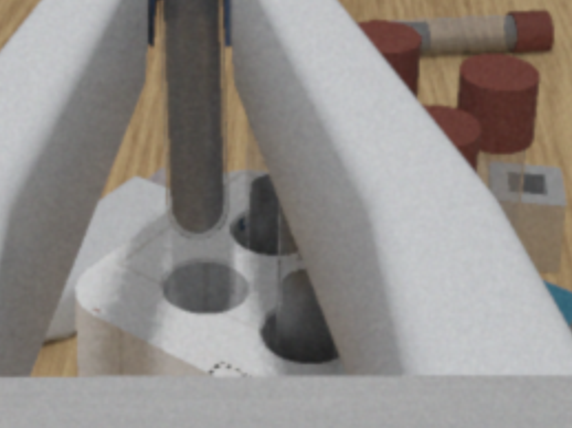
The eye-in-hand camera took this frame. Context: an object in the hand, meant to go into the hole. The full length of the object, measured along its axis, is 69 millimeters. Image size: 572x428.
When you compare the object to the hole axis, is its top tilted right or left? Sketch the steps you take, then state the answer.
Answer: Tip at (198, 234)
30 mm back along its center line: (192, 40)
If it were straight, that would be at (199, 40)
The difference has a component of 6.8 px left
At about 7.55 px/mm, that's 6.8 / 7.55 = 0.9 mm
Its top leans asin(0.9 / 30) = 2° that way, so its tip points right
Answer: Left

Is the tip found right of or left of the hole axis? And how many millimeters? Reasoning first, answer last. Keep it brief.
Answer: Tip at (198, 234), hole at (206, 285)
Gap along the axis ≈ 11.4 mm
Pushed straight in, it lands at (198, 302)
Its miss has a component of 7.9 px left
Scale that way ≈ 6.94 px/mm
Offset = 7.9 / 6.94 = 1.1 mm
Answer: 1.1 mm left

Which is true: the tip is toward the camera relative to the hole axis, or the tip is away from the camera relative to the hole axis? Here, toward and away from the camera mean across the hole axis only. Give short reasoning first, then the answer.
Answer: Tip at (198, 234), hole at (206, 285)
Gap along the axis ≈ 11.4 mm
Pushed straight in, it lands at (198, 302)
Its miss has a component of 17.3 px toward the camera
Scale that way ≈ 4.31 px/mm
Offset = 17.3 / 4.31 = 4.0 mm
Answer: Toward

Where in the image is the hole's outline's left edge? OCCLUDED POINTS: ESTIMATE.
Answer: (163, 284)

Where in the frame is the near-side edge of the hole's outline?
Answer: (206, 312)

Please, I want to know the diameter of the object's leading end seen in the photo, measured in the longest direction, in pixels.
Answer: 28

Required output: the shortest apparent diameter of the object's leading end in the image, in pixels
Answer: 16

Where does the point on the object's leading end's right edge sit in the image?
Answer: (212, 233)

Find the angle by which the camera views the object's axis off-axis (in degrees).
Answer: 56

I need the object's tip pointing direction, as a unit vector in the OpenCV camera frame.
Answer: [0.02, 0.94, 0.33]

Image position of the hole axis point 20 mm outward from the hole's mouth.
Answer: (206, 165)

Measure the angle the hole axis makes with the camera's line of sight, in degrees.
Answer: 54
